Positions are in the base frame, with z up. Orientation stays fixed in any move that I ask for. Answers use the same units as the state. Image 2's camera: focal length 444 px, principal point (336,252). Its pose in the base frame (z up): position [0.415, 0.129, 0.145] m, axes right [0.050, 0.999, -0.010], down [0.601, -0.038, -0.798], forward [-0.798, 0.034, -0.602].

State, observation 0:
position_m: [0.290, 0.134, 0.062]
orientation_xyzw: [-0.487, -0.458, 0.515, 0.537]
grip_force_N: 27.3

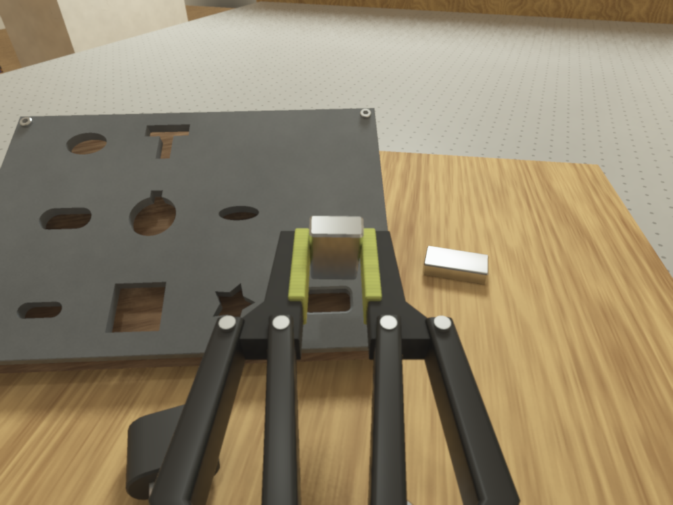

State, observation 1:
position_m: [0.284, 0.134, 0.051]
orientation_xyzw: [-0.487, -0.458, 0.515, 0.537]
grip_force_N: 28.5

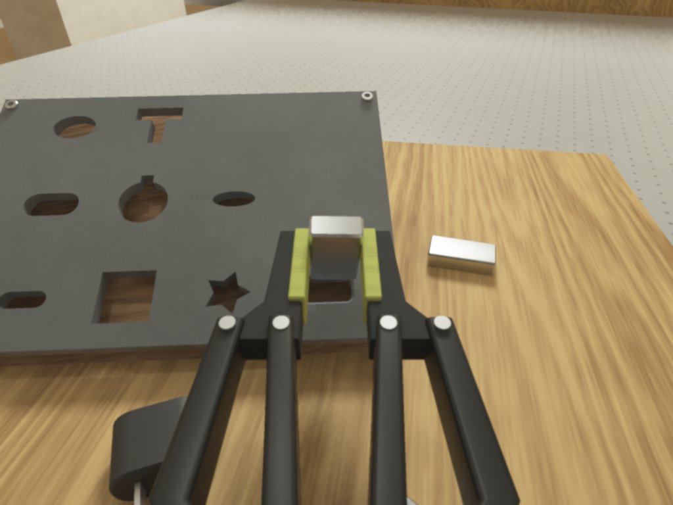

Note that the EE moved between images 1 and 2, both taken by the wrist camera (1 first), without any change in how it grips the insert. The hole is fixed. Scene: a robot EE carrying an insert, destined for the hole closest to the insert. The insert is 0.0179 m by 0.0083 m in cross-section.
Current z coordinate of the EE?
0.051

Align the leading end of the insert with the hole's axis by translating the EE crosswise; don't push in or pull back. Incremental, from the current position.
[0.003, -0.003, -0.001]

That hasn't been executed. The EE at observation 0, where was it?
[0.290, 0.134, 0.062]

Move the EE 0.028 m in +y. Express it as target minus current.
[0.000, 0.028, 0.000]
